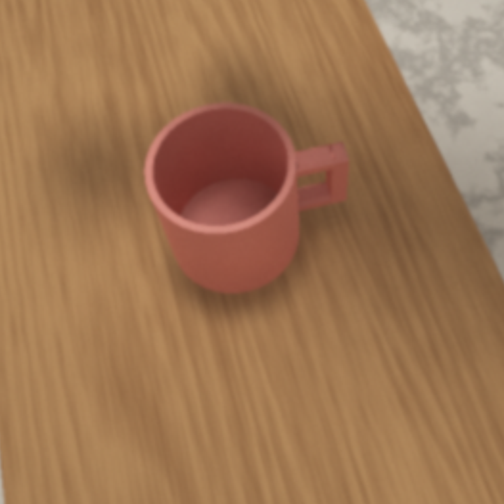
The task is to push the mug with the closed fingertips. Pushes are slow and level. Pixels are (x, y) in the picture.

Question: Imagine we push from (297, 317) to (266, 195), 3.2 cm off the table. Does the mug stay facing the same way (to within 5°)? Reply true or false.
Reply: false

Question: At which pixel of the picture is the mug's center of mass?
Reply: (240, 203)

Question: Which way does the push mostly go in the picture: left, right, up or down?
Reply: up
